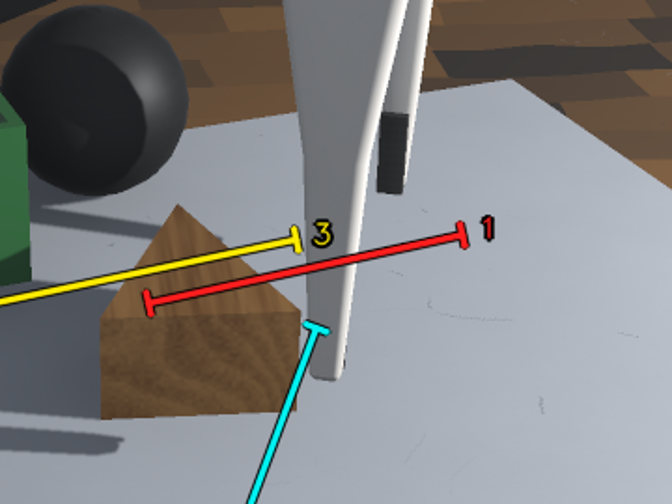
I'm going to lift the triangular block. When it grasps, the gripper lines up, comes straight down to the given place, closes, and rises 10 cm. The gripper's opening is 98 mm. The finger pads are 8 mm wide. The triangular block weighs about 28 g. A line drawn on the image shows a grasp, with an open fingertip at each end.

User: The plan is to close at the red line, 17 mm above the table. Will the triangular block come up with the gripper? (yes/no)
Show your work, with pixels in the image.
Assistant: Open fingertips: [148, 303] and [462, 234]
Way in: a finger hits the triangular block at [146, 268].
Answer: no
